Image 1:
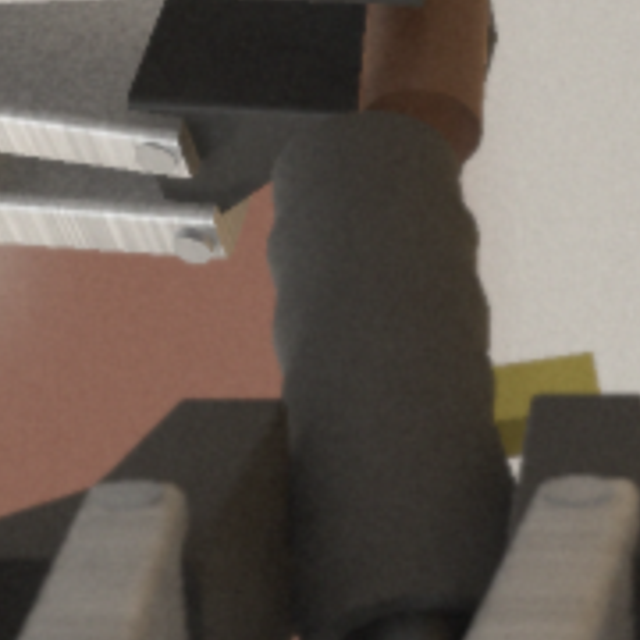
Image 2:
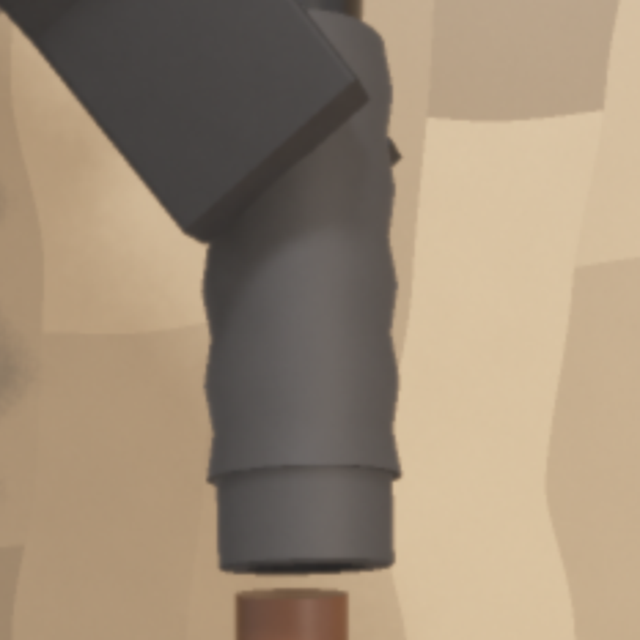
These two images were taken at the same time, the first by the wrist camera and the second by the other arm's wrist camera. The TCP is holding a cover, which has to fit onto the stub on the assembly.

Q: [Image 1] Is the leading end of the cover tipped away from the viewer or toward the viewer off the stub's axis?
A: away
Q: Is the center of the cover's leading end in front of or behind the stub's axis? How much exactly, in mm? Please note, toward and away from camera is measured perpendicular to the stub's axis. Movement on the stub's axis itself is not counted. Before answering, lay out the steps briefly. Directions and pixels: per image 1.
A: Image 1: leading end at [365, 176], stub at [419, 132]
Image 2: leading end at [306, 568], stub at [291, 593]
Let g be the gap along the axis, d the offset away from image 1's camera, and s the offset to the right in image 1
s ≈ -4.8 mm
In image 1 it looks 4.4 mm out along the axis: 0.75 g + 0.66 d + 0.01 s = 4.4
In image 2 it looks 1.5 mm across the axis (right is positive): 0.94 d + 0.34 s = 1.5
Solving: g = 3.0 mm, d = 3.3 mm
So: behind, 3.3 mm
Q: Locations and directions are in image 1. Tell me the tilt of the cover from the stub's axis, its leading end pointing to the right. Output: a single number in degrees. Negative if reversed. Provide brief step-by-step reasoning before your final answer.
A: Leading end at [365, 176]
30 mm back along its center line: [393, 431]
If it were straight, that would be at [341, 443]
The difference has a component of 50.3 px to the right
At about 11.61 px/mm, that's 50.3 / 11.61 = 4.3 mm
Its tail end leans asin(4.3 / 30) = 8° that way, so its leading end points to the left
So: -8
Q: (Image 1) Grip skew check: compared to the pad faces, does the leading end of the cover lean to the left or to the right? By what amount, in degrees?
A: left, 9°
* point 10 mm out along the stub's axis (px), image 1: [413, 215]
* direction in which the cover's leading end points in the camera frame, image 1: [-0.10, -0.81, 0.58]
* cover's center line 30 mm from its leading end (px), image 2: [299, 270]
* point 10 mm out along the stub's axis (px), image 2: [290, 497]
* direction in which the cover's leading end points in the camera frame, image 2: [0.03, 1.00, 0.02]
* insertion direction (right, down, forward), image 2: [0.01, 0.98, 0.17]
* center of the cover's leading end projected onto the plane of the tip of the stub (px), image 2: [306, 598]
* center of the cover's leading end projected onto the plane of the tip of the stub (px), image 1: [367, 151]
